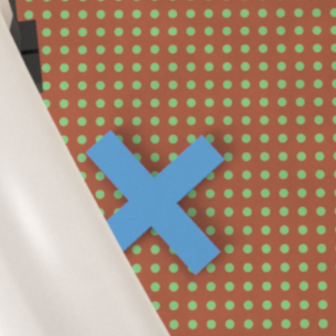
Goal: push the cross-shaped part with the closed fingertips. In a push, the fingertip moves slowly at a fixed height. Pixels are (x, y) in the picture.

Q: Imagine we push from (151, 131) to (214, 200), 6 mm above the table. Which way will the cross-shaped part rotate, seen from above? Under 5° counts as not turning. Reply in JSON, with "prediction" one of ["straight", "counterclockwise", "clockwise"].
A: {"prediction": "clockwise"}
